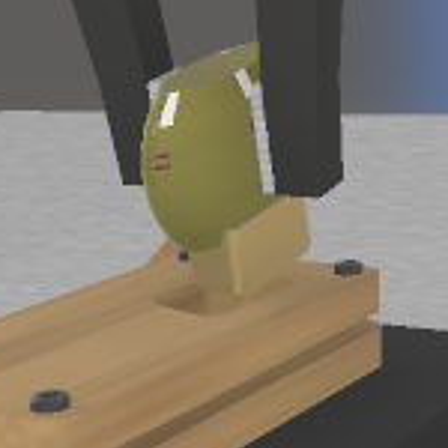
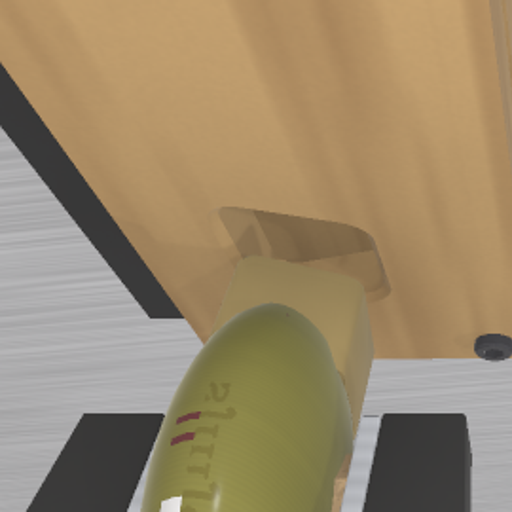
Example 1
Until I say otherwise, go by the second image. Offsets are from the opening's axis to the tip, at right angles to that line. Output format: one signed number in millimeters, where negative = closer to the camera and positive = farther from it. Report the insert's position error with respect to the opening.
8
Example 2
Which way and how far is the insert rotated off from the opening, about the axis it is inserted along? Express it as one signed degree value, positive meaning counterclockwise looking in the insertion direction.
-2°
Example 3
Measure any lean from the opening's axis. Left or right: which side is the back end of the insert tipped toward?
Left
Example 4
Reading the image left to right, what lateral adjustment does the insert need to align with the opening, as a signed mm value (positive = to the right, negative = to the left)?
-2 mm
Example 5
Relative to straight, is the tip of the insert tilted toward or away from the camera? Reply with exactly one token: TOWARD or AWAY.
AWAY
